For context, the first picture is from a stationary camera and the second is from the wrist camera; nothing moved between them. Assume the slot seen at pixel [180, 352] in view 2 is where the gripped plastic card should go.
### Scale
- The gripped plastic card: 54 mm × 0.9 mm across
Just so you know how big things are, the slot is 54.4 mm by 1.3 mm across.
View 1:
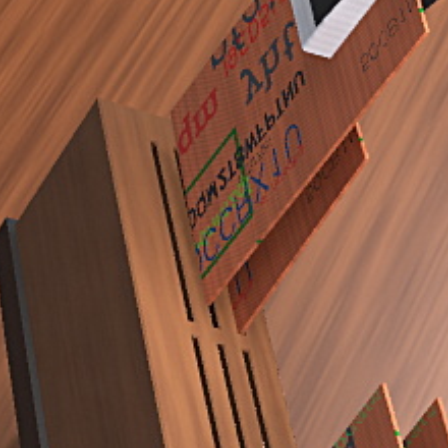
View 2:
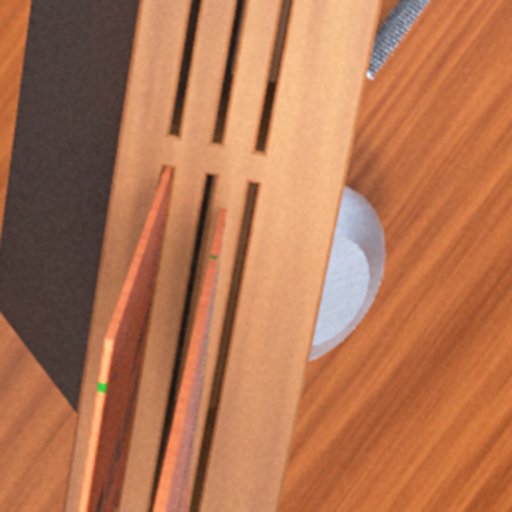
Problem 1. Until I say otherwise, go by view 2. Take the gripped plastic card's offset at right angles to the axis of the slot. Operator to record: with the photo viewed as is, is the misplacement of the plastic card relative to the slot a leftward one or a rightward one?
Rightward

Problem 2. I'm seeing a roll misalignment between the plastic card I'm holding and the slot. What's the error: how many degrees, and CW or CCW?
2° CCW

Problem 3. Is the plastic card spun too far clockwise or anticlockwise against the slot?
anticlockwise

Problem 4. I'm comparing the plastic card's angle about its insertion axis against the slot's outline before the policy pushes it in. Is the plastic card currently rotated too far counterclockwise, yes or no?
Yes.

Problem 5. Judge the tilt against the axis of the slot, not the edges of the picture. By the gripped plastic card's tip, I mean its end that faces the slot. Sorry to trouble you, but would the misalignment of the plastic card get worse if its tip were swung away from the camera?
Yes

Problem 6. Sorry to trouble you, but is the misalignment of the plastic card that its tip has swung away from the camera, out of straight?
Yes

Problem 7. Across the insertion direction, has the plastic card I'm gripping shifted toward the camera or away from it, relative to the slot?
It has shifted away from the camera.

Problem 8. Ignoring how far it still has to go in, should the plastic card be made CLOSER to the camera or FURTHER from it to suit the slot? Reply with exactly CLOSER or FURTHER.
CLOSER

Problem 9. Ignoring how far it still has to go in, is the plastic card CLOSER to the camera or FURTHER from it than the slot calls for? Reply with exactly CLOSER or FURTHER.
FURTHER
